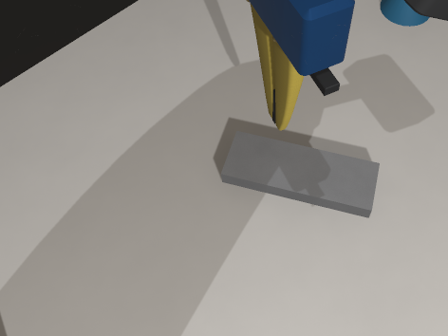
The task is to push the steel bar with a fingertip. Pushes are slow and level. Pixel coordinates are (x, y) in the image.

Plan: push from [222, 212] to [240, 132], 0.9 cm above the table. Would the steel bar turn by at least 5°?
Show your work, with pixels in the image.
In the image, it goes mostly up.
The center of mass is at [300, 172].
The push's line passes left of the center of mass.
Pushing up, left of the center of mass, turns it clockwise.
Answer: Yes
